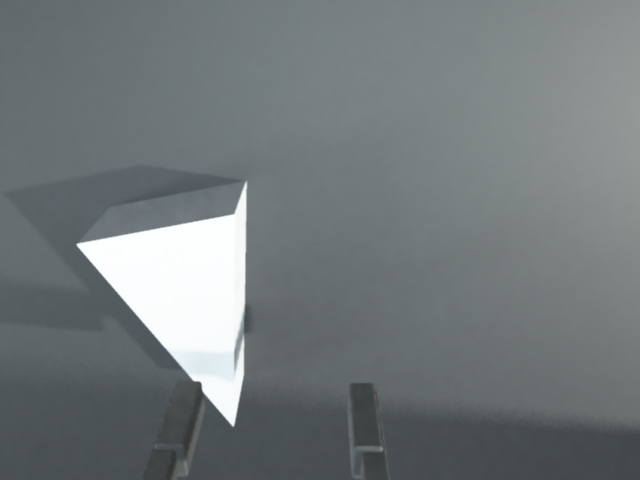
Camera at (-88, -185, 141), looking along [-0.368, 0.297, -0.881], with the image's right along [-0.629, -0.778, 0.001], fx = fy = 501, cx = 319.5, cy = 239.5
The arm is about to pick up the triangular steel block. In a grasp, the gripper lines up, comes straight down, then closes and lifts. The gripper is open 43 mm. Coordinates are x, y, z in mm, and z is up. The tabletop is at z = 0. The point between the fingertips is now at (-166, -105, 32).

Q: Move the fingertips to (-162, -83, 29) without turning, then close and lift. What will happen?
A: The fingers miss it, and close on air.

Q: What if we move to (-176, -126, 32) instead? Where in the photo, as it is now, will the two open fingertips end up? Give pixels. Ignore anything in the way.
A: (279, 382) and (425, 384)

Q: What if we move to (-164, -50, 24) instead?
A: (90, 449) and (216, 451)
